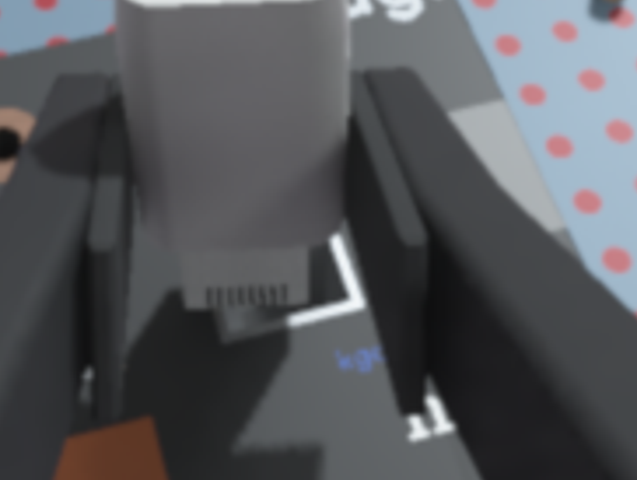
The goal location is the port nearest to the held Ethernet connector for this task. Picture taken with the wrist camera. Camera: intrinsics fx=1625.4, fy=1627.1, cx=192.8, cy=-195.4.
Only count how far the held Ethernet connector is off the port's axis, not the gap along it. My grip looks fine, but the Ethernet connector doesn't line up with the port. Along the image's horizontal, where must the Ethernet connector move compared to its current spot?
To the right of it.
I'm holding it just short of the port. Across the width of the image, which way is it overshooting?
To the left.
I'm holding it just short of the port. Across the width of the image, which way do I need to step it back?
To the right.
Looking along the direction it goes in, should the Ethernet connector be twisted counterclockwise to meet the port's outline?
Yes.
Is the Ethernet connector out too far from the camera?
No
